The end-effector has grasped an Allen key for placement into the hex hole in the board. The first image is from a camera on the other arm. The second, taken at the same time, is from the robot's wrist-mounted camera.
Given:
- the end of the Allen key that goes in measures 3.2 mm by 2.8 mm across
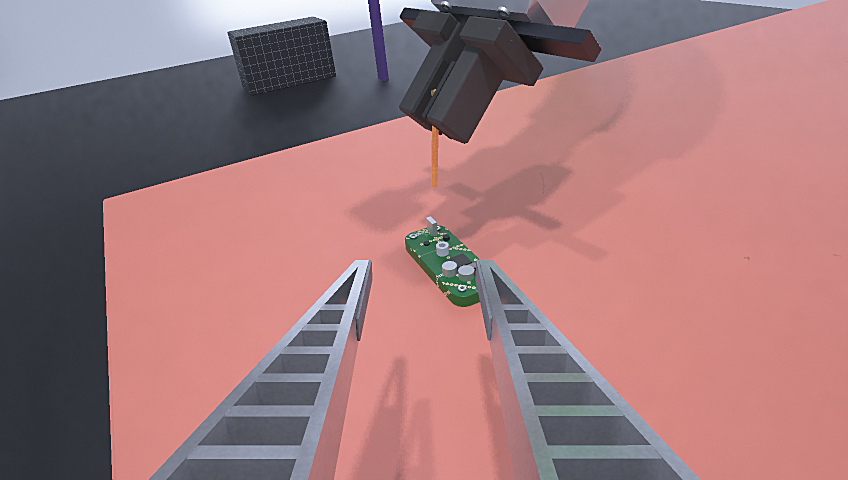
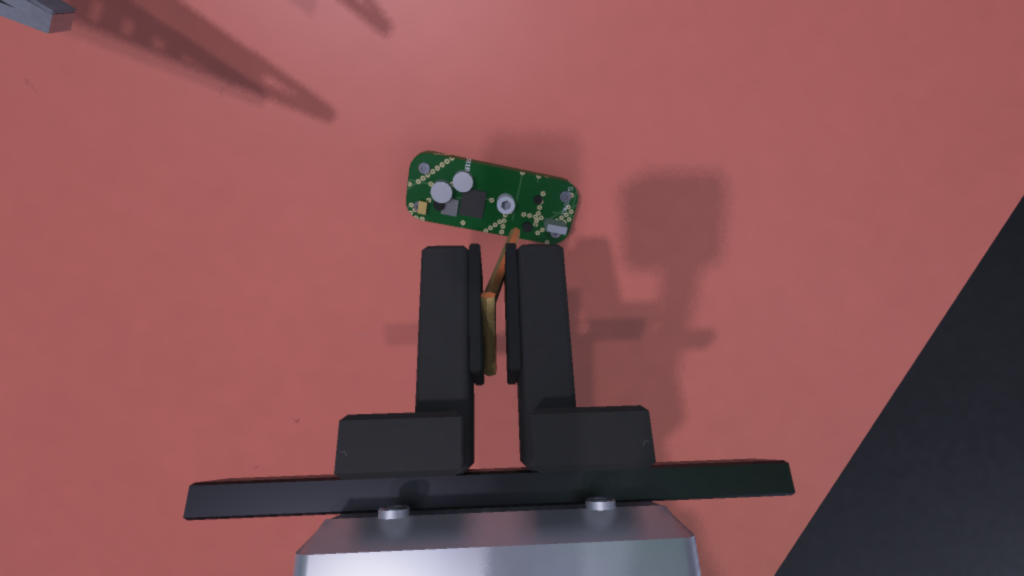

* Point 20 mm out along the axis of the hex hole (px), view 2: [507, 221]
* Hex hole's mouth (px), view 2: [505, 205]
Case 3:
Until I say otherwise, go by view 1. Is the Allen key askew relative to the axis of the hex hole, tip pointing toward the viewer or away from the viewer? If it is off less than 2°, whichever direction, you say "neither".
Away
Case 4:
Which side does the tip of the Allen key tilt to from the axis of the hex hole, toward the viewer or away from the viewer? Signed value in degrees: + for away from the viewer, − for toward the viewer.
8
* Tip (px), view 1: [434, 186]
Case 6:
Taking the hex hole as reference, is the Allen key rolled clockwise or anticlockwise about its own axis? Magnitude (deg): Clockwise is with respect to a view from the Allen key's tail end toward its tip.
Unclear from this view: somewhere between 11° clockwise and 17° anticlockwise. A closer look or another angle would help.
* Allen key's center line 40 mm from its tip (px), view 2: [494, 286]
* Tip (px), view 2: [515, 232]
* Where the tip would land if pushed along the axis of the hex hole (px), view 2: [510, 203]
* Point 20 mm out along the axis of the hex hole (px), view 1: [439, 211]
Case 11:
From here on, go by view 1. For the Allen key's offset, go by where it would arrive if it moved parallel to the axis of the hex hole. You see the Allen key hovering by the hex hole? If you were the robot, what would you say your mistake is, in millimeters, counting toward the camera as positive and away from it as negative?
-1 mm
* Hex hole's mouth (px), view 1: [442, 245]
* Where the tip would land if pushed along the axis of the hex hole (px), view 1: [438, 244]
